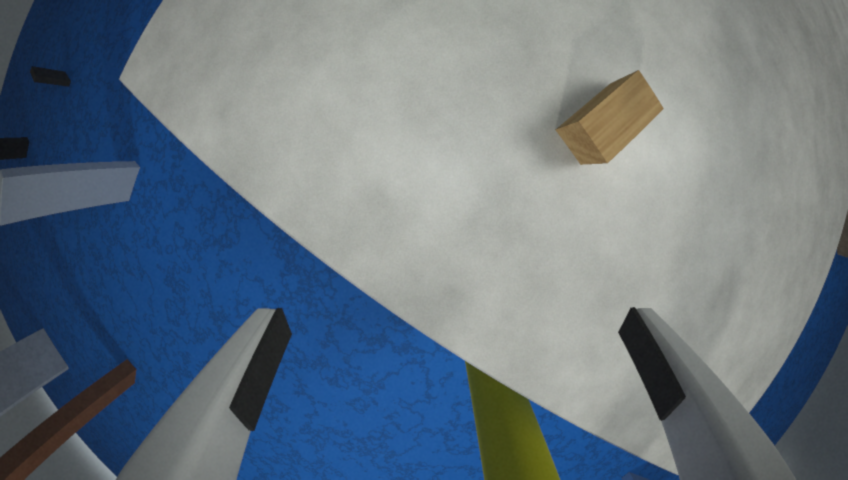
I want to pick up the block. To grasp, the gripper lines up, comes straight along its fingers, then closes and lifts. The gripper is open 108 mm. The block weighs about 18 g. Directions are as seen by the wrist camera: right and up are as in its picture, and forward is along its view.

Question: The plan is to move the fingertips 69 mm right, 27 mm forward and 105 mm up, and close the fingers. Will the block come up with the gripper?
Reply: No.

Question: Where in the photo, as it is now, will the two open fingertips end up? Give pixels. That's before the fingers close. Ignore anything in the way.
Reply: (487, 52) and (681, 90)

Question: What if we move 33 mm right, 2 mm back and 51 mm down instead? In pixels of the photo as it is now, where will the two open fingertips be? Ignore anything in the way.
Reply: (397, 465) and (666, 429)

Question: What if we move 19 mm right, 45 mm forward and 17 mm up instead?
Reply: (369, 259) and (603, 259)

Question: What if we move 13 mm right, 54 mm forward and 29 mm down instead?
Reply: (362, 352) and (578, 348)

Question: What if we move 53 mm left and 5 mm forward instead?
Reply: (176, 305) and (464, 327)
